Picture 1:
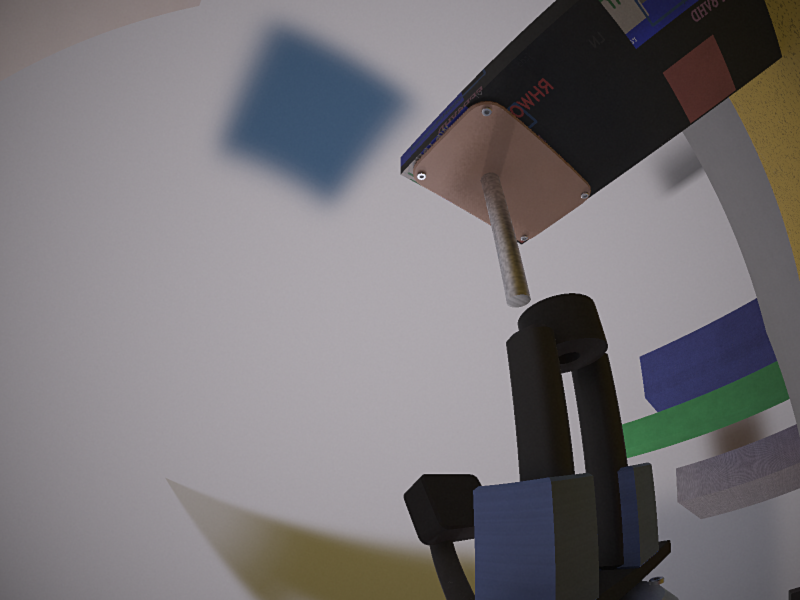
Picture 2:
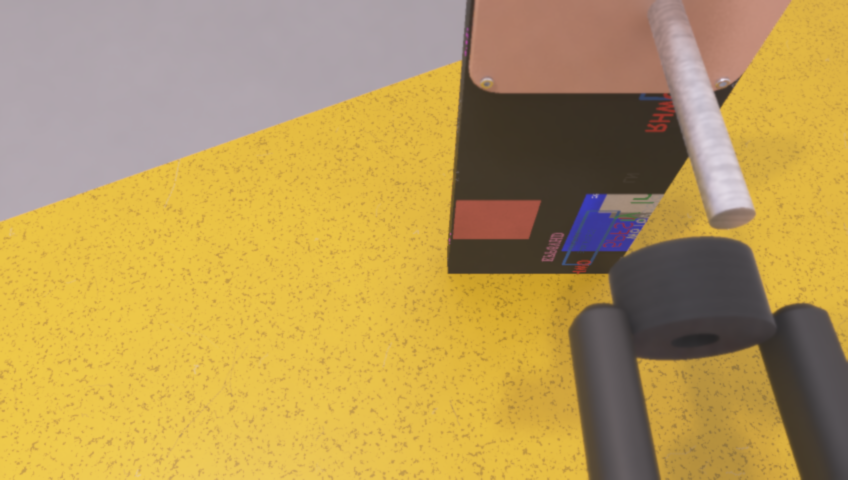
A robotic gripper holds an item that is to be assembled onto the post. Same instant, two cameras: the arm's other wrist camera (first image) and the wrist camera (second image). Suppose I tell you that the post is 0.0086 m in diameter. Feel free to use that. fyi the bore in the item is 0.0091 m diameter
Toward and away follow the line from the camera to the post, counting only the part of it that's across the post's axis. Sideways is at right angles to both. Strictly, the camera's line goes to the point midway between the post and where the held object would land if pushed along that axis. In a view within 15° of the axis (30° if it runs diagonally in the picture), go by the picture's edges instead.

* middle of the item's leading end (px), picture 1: (556, 315)
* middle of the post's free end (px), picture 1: (518, 301)
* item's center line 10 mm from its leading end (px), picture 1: (563, 341)
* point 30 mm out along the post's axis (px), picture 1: (533, 384)
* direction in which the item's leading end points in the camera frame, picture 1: [-0.03, -0.83, 0.55]
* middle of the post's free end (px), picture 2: (732, 218)
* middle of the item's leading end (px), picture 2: (677, 266)
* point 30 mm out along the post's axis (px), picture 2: (778, 362)
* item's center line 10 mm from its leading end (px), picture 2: (688, 311)
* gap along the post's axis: 6.8 mm
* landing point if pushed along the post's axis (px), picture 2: (670, 238)
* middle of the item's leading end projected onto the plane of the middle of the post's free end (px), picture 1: (552, 298)

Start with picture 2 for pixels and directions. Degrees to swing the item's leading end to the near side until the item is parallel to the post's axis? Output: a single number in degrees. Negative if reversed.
-2

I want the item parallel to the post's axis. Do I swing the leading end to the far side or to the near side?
far side

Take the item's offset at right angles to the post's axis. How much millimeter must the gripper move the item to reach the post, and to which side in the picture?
12.2 mm to the right

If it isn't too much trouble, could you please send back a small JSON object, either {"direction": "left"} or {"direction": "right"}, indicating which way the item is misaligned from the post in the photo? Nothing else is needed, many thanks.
{"direction": "left"}

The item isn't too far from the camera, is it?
Yes, it is.

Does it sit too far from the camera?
Yes.

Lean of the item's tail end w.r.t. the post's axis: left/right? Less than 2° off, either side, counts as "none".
none

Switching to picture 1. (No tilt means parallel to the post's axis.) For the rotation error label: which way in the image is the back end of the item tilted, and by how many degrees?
Right, 2°

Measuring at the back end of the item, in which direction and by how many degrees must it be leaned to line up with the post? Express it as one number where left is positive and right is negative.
+2°
